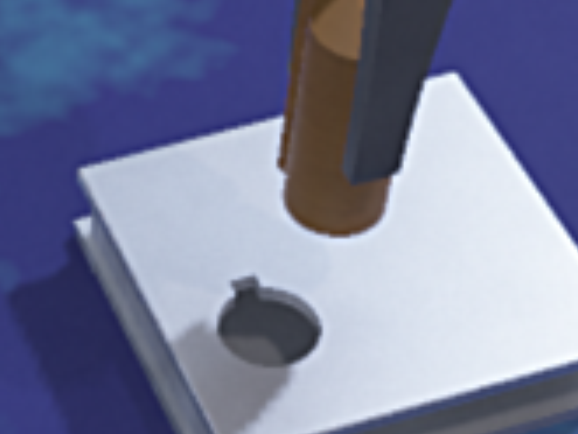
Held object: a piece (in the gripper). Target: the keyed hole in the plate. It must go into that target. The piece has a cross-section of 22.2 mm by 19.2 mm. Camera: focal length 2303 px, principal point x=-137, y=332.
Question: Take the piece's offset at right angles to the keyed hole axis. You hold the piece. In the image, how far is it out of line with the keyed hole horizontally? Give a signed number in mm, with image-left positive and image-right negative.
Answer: -8.0 mm
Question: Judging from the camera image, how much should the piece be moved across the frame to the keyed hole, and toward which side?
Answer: 8.0 mm toward the left
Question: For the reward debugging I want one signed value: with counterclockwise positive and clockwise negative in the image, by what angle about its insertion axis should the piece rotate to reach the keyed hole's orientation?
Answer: -21°
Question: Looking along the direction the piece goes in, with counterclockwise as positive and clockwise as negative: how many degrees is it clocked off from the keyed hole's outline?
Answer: 21°
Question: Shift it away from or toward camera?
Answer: Toward
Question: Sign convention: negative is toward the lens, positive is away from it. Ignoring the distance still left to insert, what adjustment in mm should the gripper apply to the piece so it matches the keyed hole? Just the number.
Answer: -14.0
